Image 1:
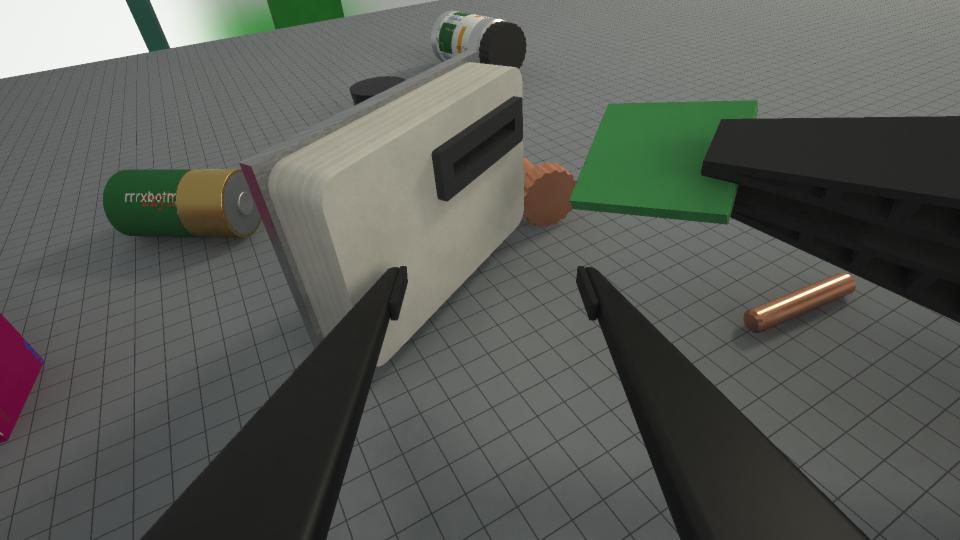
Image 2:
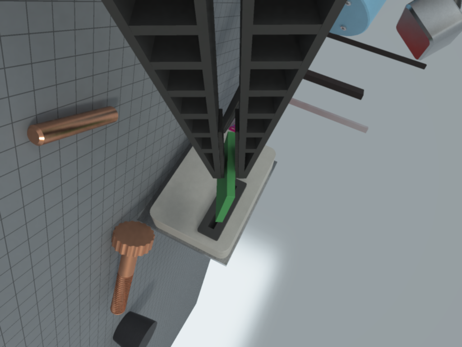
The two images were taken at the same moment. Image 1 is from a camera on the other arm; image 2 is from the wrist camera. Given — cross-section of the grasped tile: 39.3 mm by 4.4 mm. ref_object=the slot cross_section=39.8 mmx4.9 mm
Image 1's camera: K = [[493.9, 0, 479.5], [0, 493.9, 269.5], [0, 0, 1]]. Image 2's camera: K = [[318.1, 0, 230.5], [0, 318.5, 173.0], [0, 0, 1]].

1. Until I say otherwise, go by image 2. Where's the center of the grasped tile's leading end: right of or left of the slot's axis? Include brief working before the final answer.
Leading end at (219, 193), slot at (223, 205)
Gap along the axis ≈ 34.4 mm
Pushed straight in, it lands at (219, 213)
Its miss has a component of 3.5 px left
Scale that way ≈ 1.33 px/mm
Offset = 3.5 / 1.33 = 2.6 mm
So: left
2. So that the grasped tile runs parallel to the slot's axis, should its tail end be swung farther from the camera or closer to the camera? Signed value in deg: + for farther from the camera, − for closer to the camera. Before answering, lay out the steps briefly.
Leading end at (219, 193)
30 mm back along its center line: (227, 173)
If it were straight, that would be at (220, 169)
The difference has a component of 3.0 px closer to the camera
At about 1.51 px/mm, that's 3.0 / 1.51 = 2.0 mm
Its tail end leans asin(2.0 / 30) = 4° that way, so its leading end points farther from the camera
So: 4
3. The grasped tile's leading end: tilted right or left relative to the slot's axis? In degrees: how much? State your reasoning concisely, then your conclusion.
Leading end at (219, 193)
30 mm back along its center line: (227, 173)
If it were straight, that would be at (220, 169)
The difference has a component of 7.2 px right
At about 1.75 px/mm, that's 7.2 / 1.75 = 4.1 mm
Its tail end leans asin(4.1 / 30) = 8° that way, so its leading end points left
So: 8 degrees left
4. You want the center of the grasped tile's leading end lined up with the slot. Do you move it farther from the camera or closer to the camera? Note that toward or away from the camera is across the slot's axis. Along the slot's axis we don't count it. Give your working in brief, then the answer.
Image 2: leading end at (219, 193), slot at (223, 205)
Image 1: leading end at (590, 154), slot at (486, 145)
Let g be the gap along the axis, d the offset away from image 2's camera, and s the offset to the right in image 2
s ≈ -2.7 mm
In image 2 it looks 8.1 mm out along the axis: 0.41 g + 0.91 d + 0.01 s = 8.1
In image 1 it looks 32.9 mm out along the axis: 0.87 g - 0.29 d - 0.4 s = 32.9
Solving: g = 34.4 mm, d = -6.6 mm
So: farther
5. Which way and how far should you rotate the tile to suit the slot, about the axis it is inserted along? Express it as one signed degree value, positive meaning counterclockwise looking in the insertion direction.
-26°
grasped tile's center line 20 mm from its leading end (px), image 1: (655, 156)
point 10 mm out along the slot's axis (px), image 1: (512, 151)
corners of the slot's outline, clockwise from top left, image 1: (453, 163), (514, 118), (515, 131), (454, 177)
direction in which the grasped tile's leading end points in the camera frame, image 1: [-0.83, -0.16, 0.54]
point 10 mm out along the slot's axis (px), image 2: (223, 200)
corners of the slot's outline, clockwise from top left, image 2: (231, 183), (237, 186), (213, 229), (207, 226)
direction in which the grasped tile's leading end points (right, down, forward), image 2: [-0.17, 0.43, 0.89]
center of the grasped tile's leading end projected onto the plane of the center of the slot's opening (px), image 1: (497, 137)
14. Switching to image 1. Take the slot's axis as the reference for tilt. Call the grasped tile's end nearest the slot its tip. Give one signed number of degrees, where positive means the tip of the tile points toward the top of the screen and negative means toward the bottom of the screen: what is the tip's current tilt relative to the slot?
-8
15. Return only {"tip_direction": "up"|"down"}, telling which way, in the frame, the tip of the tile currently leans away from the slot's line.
{"tip_direction": "down"}
